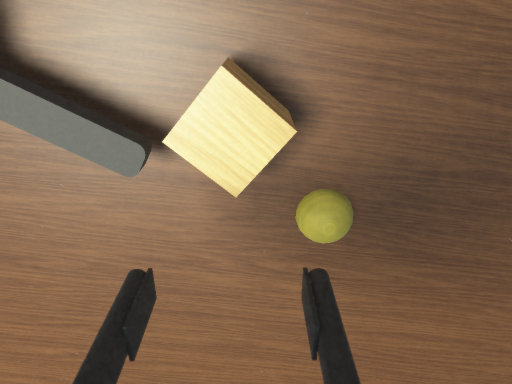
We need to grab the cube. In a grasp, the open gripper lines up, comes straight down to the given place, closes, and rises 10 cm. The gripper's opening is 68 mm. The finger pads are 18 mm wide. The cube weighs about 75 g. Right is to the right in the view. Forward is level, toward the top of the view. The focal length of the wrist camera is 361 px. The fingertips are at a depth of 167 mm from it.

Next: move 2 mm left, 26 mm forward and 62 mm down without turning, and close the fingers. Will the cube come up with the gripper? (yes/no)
no

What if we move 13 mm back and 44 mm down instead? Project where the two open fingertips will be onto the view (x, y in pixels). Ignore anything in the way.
(176, 251) and (291, 251)

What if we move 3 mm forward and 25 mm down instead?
(166, 248) and (296, 247)

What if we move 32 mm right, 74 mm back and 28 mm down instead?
(232, 349) and (342, 349)

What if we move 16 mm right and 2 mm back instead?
(190, 285) and (336, 285)

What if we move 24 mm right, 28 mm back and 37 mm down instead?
(217, 279) and (333, 279)

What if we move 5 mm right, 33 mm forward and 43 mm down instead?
(177, 181) and (305, 180)

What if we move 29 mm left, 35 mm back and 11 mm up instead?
(97, 356) and (240, 355)
